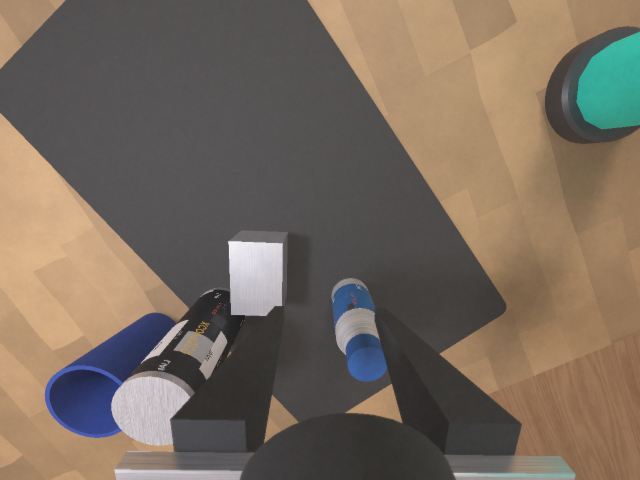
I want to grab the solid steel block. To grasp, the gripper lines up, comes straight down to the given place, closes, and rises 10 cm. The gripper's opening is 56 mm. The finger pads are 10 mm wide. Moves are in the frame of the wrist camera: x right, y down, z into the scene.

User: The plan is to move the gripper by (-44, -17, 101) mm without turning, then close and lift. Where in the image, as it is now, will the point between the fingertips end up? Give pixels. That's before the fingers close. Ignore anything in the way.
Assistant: (280, 268)

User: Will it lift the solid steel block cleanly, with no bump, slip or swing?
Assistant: No.

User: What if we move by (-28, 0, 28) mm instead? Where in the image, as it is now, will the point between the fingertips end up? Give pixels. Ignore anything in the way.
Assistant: (289, 302)

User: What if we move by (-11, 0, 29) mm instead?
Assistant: (313, 302)

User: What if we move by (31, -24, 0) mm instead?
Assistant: (379, 273)

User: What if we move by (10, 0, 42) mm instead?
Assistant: (340, 298)
